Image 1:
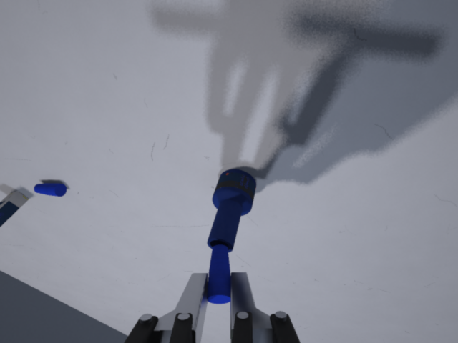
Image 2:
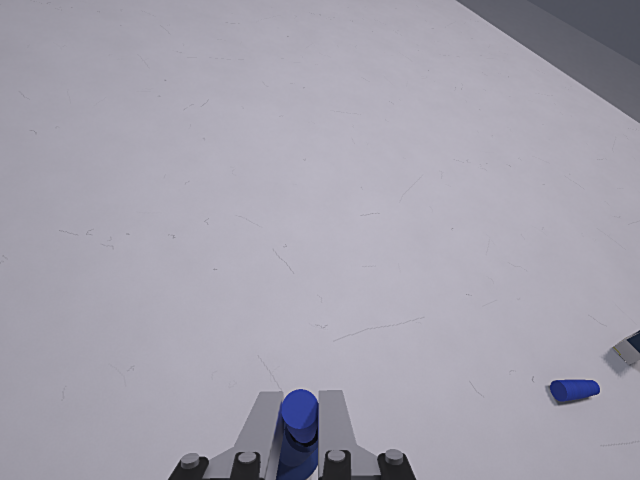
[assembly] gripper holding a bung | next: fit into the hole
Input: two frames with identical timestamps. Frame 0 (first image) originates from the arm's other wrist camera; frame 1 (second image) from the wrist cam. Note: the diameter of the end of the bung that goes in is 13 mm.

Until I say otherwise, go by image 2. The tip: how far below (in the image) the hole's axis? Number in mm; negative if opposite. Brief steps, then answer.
Tip at (304, 430), hole at (304, 429)
Gap along the axis ≈ 2.3 mm
Pushed straight in, it lands at (303, 431)
Its miss has a component of 2.0 px toward the bottom of the picture
Scale that way ≈ 2.52 px/mm
Offset = 2.0 / 2.52 = 0.8 mm
Answer: 0.8
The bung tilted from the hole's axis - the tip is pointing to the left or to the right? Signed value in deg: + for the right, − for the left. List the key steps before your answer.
Tip at (304, 430)
30 mm back along its center line: (300, 409)
If it were straight, that would be at (319, 409)
The difference has a component of 18.6 px to the left
At about 2.67 px/mm, that's 18.6 / 2.67 = 7.0 mm
Its back end leans asin(7.0 / 30) = 13° that way, so its tip points to the right
Answer: 13
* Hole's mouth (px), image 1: (219, 245)
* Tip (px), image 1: (220, 248)
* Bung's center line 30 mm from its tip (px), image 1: (219, 297)
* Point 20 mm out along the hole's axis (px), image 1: (211, 275)
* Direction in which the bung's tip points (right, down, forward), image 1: [-0.01, -0.70, 0.72]
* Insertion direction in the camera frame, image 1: [0.22, -0.68, 0.70]
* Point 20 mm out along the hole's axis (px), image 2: (314, 416)
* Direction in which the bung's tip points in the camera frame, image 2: [0.02, 0.65, 0.76]
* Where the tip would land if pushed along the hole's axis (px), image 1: (220, 245)
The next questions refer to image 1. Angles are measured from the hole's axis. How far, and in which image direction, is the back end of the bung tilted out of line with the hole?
13° to the right
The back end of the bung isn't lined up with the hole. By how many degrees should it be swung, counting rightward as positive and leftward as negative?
-13°
